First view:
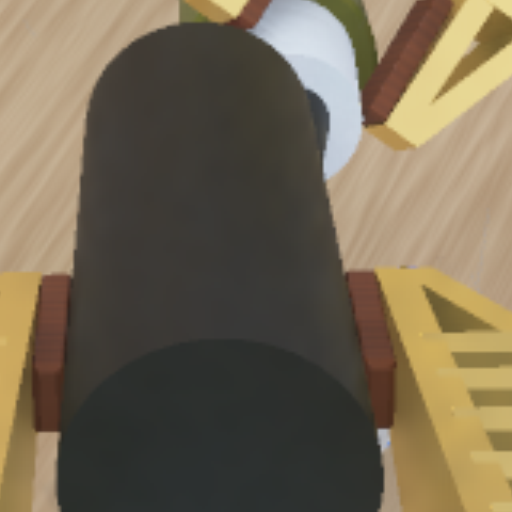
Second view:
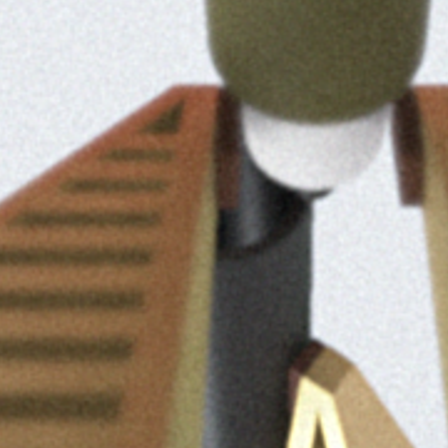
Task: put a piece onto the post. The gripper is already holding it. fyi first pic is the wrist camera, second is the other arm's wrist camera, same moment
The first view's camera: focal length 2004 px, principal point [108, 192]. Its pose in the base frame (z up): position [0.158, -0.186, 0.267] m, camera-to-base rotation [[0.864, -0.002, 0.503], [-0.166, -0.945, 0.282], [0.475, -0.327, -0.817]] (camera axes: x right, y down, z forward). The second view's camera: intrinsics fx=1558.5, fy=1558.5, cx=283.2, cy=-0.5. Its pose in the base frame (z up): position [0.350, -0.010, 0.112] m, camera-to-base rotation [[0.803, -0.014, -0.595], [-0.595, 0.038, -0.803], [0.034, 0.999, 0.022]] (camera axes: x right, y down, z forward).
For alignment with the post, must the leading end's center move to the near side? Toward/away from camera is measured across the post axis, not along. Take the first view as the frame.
No
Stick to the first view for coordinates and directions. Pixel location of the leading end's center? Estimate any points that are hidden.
[198, 128]
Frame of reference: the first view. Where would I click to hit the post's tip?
[296, 165]
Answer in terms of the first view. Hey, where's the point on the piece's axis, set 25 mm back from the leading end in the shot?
[205, 252]
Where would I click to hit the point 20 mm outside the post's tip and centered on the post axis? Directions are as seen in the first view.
[314, 263]
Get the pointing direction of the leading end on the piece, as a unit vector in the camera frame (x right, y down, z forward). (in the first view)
[0.02, -0.39, 0.92]
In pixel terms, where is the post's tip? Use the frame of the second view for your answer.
[314, 181]
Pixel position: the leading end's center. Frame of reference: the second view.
[221, 178]
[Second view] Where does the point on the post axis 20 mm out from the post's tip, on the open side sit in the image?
[312, 272]
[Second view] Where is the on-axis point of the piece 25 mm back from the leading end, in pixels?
[229, 288]
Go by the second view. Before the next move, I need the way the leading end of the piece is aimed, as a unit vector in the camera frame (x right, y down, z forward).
[-0.01, -0.60, -0.80]
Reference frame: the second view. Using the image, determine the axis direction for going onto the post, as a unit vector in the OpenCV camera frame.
[-0.01, -0.60, -0.80]
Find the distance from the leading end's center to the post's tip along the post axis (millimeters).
2.3 mm
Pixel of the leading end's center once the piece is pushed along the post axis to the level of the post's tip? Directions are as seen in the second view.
[220, 167]
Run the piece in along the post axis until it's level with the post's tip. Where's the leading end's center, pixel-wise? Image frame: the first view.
[197, 118]
